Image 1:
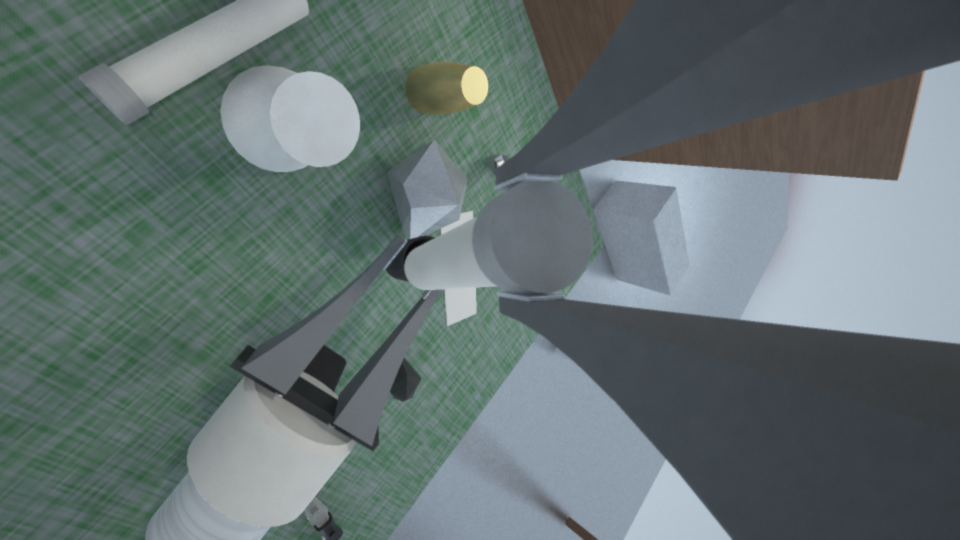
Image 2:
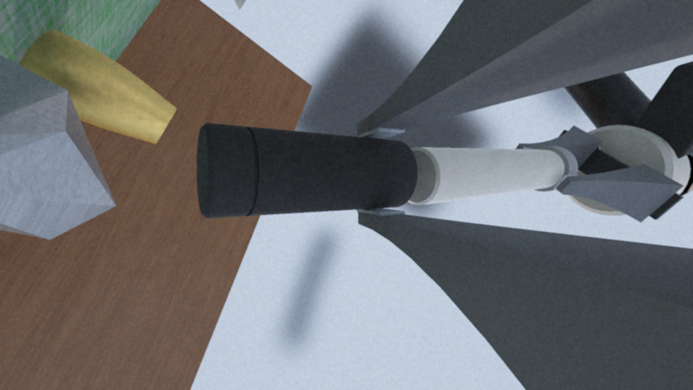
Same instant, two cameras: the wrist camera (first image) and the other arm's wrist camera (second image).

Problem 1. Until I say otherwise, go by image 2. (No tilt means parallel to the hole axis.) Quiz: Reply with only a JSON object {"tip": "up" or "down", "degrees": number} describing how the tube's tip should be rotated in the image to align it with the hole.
{"tip": "up", "degrees": 3}
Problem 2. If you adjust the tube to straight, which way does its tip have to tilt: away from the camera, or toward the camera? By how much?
Away from the camera, 3 degrees
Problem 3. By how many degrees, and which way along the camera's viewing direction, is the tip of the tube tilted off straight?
3° toward the camera
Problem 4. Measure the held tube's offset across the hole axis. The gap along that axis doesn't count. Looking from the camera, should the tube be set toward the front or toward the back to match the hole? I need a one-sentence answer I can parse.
It should be set toward the back.
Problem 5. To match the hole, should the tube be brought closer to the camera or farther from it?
Farther
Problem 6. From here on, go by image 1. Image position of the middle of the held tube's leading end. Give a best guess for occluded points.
[426, 267]
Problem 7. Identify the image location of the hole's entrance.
[426, 260]
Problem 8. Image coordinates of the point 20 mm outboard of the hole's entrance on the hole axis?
[435, 260]
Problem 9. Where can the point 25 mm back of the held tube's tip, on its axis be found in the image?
[438, 264]
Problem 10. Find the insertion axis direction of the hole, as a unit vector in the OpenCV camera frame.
[-0.35, 0.01, 0.94]
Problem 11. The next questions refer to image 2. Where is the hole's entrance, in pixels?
[393, 174]
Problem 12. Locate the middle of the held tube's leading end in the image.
[414, 176]
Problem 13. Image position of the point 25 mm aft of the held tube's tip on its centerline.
[451, 174]
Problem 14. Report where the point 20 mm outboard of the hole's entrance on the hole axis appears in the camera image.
[427, 174]
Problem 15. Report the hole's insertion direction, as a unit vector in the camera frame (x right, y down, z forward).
[-0.85, 0.01, -0.53]
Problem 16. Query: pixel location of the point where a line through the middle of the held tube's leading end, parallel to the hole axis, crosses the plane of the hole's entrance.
[400, 176]
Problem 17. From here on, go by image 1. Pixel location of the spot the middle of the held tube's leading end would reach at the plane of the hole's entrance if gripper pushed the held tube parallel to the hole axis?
[423, 267]
